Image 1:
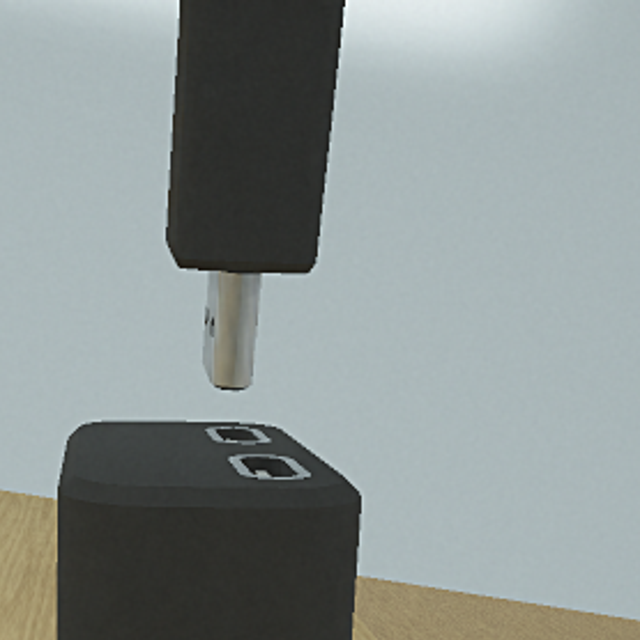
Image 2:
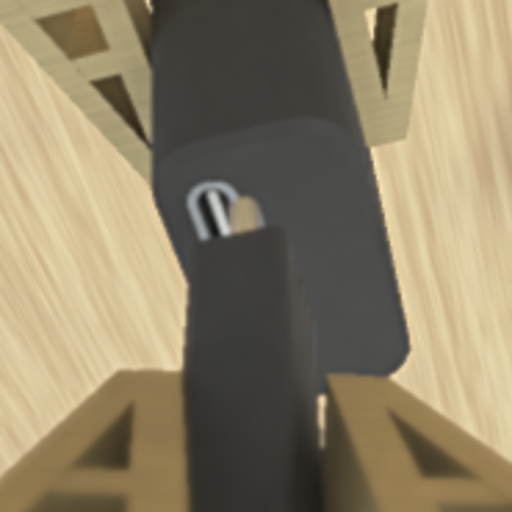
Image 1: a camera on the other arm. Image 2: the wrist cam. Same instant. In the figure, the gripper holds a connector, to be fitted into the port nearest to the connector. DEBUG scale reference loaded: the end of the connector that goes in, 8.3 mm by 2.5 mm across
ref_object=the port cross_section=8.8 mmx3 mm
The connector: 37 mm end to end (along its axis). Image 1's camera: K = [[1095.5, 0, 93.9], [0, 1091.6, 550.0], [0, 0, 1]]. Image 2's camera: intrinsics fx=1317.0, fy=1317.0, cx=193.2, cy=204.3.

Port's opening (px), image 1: (267, 466)
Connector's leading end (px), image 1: (225, 376)
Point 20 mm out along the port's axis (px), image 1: (283, 148)
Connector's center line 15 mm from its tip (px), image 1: (247, 117)
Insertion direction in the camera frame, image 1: [-0.01, 0.97, 0.23]
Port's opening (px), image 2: (221, 224)
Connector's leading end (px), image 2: (253, 236)
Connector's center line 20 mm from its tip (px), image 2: (253, 392)
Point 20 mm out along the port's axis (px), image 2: (232, 391)
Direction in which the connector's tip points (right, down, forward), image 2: [0.04, -0.55, 0.84]
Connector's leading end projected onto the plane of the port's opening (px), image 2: (248, 189)
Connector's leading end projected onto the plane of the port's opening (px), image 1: (221, 474)
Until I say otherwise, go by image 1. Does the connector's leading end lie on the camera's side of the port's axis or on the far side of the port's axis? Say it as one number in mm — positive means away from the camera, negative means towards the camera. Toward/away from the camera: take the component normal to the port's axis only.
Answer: -3.6
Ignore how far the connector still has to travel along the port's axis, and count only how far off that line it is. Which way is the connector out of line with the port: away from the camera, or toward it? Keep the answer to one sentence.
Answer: It is out of line toward the camera.
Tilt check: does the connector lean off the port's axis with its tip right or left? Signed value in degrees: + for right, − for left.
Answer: -3
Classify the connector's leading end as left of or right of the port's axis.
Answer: Left
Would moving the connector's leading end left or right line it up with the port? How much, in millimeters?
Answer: 2.9 mm right
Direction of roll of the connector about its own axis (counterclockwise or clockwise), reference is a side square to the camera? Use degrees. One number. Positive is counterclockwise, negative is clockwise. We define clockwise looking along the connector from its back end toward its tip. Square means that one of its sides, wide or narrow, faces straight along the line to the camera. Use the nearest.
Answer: +7
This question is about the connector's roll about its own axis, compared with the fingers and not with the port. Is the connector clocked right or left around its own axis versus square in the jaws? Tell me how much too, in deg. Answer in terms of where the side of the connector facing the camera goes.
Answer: 18 degrees right
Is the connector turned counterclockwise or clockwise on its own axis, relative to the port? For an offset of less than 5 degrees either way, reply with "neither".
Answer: neither
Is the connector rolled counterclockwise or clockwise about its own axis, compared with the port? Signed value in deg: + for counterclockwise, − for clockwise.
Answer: 0
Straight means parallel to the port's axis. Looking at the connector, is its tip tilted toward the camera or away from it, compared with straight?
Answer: away
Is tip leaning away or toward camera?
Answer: away
